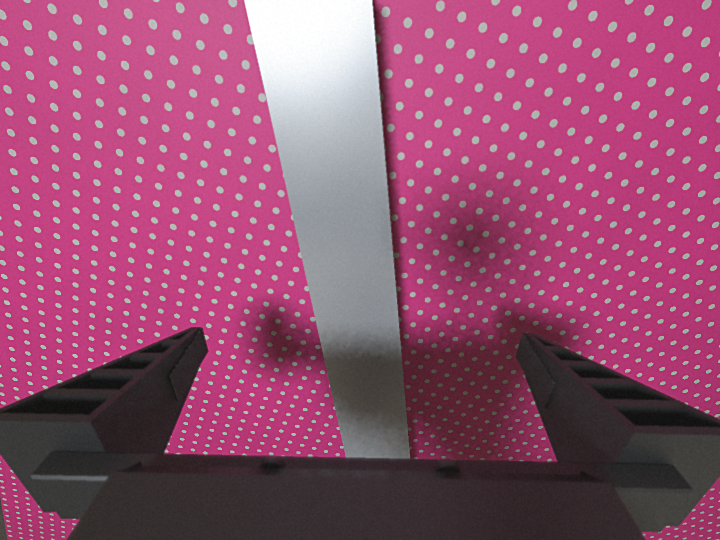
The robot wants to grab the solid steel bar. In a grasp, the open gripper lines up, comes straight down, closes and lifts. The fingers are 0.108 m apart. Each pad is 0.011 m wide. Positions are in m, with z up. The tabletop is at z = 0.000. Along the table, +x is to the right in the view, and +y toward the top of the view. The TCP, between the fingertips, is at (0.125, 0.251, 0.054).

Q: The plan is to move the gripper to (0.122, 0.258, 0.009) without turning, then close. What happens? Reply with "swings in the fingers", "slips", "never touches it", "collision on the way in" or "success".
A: swings in the fingers

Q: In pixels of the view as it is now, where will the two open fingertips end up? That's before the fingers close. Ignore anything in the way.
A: (236, 262) and (475, 266)

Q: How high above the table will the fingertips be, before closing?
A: 0.009 m
